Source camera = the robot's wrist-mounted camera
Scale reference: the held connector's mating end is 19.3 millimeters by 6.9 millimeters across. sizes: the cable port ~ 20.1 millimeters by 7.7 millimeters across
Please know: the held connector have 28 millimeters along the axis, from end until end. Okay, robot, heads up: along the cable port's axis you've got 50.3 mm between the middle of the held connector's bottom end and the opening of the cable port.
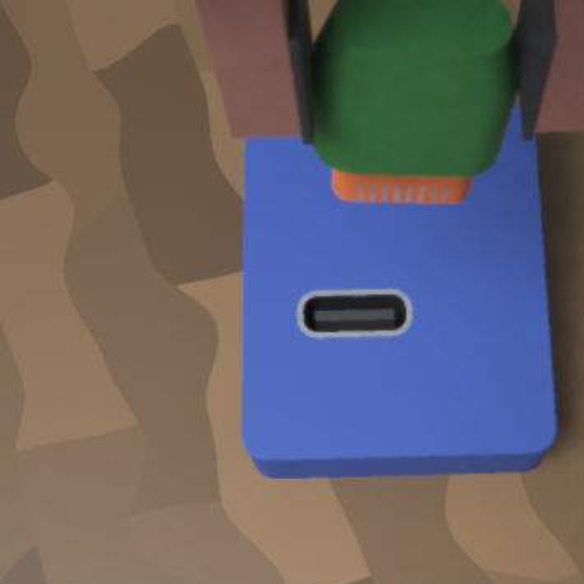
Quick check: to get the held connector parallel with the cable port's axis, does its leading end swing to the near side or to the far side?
far side
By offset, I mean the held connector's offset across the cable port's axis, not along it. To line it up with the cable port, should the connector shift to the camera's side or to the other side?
the other side
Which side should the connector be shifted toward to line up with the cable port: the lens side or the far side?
the far side
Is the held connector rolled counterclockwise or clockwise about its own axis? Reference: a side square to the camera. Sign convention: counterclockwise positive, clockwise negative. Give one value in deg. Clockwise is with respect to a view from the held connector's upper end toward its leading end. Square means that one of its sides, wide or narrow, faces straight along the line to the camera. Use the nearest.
+9
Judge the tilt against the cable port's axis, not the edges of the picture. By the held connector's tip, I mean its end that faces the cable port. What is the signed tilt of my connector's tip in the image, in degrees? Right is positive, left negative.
-5°
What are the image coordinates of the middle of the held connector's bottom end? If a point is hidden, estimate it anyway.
(400, 182)
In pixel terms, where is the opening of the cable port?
(354, 313)
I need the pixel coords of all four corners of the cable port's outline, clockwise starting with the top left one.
(303, 296), (405, 294), (406, 330), (303, 332)
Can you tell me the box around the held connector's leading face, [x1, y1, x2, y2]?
[331, 159, 470, 205]
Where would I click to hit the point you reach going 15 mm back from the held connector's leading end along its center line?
(411, 106)
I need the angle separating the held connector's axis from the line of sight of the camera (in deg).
37
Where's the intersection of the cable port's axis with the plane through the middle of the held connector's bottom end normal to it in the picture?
(340, 157)
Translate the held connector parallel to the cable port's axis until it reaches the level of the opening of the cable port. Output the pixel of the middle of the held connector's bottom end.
(398, 331)
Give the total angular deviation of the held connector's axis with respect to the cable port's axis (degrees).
6
